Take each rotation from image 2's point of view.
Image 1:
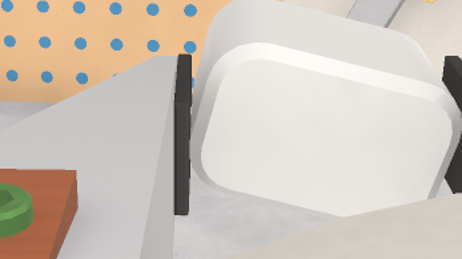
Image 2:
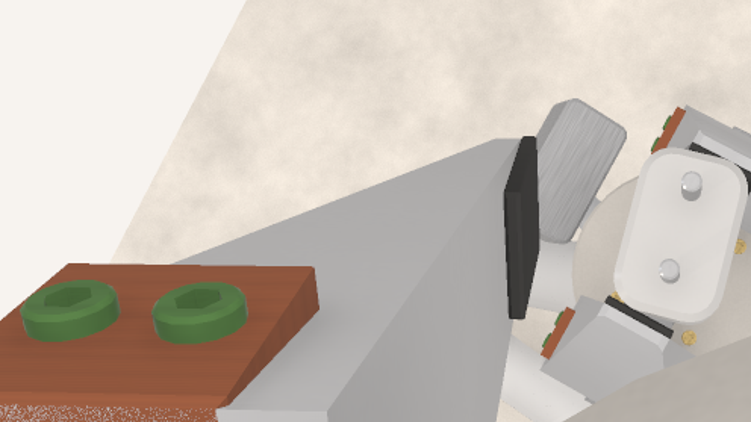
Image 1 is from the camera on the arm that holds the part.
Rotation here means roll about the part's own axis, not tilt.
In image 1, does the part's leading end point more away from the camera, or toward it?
Away
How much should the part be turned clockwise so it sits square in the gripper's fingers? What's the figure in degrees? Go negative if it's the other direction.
14
